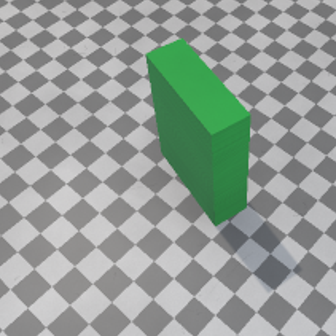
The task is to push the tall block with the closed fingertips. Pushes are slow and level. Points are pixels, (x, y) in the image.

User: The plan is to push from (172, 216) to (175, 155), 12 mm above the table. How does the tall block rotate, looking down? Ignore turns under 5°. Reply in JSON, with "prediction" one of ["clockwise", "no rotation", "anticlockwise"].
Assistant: {"prediction": "clockwise"}

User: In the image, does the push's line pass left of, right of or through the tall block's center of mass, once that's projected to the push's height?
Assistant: Left of it

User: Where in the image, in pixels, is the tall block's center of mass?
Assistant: (199, 136)
